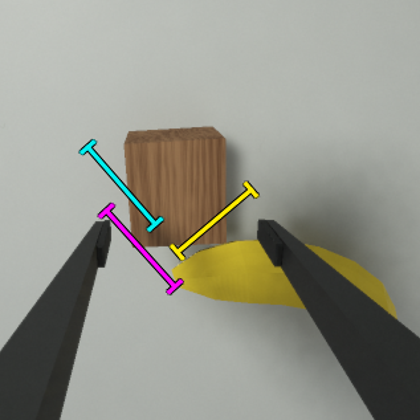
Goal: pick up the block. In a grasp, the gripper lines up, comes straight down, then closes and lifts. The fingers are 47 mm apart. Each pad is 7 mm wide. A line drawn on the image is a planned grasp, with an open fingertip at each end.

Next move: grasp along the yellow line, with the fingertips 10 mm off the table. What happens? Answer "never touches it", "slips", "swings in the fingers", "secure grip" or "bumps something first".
slips
